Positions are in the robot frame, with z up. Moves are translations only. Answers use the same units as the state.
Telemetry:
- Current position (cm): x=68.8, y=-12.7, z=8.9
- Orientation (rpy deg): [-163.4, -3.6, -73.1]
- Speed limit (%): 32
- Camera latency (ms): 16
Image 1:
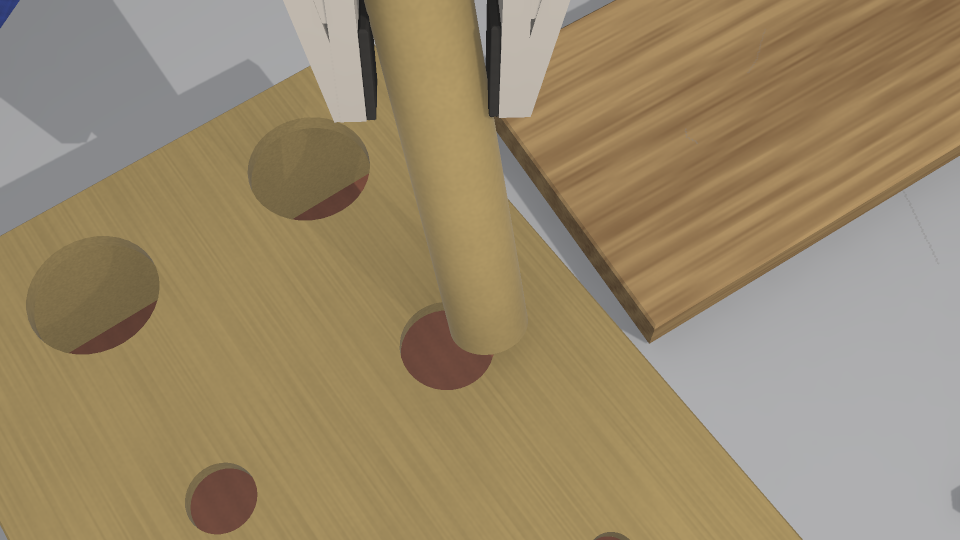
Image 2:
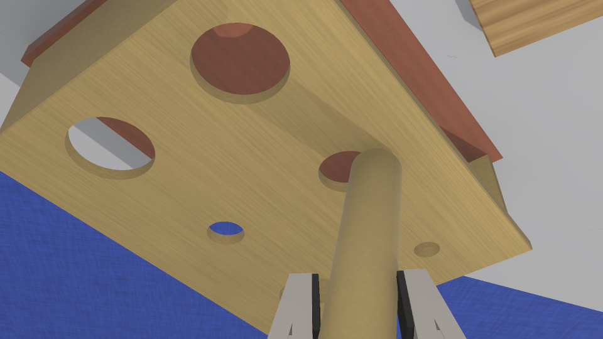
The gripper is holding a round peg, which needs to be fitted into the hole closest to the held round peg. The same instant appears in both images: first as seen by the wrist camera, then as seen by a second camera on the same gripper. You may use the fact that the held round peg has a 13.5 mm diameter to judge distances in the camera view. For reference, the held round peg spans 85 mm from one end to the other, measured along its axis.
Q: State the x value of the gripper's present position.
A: 68.8
